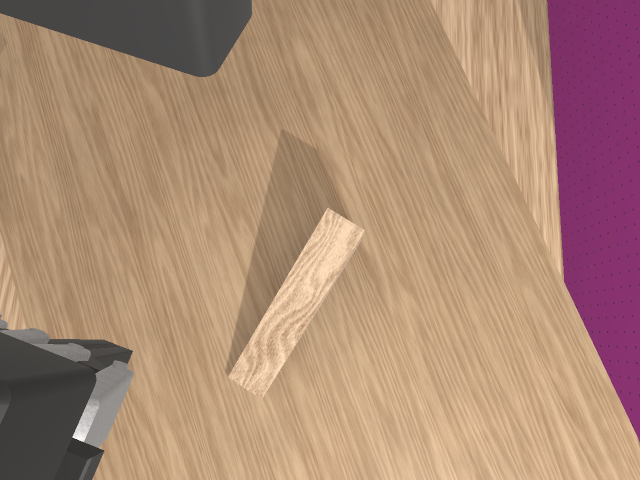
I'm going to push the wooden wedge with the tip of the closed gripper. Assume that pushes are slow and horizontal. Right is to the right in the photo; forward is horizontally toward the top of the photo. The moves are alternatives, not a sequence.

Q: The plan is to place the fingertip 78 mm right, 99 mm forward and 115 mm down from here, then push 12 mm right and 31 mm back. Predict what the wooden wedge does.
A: It slides, and turns clockwise by about 20° (seen from above).

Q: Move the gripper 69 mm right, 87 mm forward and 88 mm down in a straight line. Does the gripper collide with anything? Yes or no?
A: No

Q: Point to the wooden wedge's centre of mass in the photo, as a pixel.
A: (309, 284)

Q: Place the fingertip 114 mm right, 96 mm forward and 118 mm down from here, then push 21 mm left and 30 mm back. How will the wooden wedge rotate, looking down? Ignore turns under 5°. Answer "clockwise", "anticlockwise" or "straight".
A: straight
